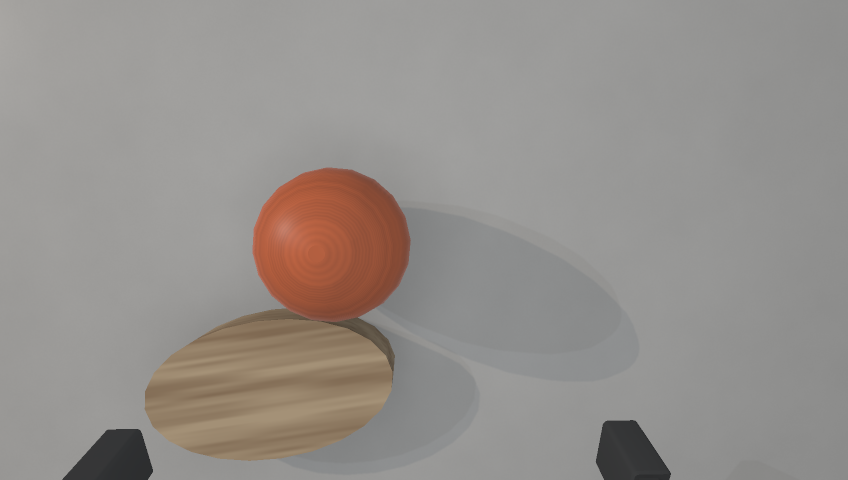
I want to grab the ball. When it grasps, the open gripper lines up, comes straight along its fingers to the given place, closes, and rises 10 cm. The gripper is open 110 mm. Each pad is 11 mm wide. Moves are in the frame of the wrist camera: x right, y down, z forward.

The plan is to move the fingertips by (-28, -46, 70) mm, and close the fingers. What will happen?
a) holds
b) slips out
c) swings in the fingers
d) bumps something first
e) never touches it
a
